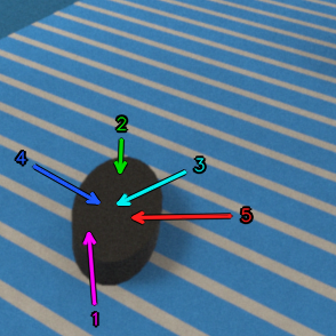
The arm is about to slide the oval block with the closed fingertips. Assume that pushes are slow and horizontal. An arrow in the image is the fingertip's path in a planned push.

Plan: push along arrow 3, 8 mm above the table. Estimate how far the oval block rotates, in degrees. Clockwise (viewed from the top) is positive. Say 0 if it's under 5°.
-26
